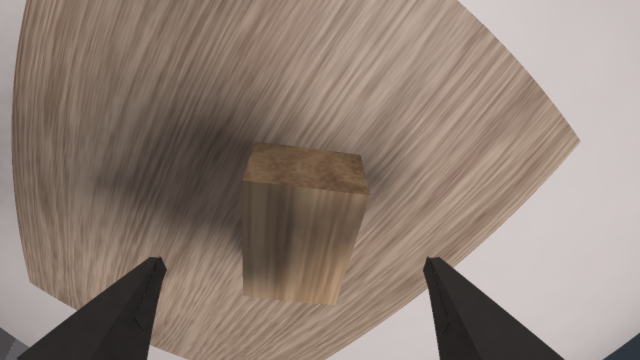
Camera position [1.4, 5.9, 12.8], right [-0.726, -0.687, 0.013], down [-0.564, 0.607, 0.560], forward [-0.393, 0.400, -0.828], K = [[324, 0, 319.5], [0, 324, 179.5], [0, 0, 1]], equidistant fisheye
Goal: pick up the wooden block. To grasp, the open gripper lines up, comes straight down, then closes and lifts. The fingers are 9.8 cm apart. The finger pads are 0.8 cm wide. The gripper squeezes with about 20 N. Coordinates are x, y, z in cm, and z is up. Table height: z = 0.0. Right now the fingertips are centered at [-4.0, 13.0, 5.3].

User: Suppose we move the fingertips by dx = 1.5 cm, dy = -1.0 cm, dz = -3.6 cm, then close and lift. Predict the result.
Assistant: It's held firmly, and lifts cleanly.

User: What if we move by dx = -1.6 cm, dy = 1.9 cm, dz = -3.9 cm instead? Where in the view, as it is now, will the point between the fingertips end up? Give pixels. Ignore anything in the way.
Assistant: [293, 240]

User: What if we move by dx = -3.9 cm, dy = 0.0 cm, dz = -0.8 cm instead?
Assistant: [361, 293]

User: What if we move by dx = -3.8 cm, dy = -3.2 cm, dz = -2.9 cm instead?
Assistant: [408, 218]

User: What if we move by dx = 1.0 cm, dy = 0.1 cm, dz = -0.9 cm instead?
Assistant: [269, 238]

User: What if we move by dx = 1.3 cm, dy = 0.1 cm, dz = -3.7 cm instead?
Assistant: [270, 189]

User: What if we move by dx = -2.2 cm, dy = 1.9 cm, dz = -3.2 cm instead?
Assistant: [302, 256]
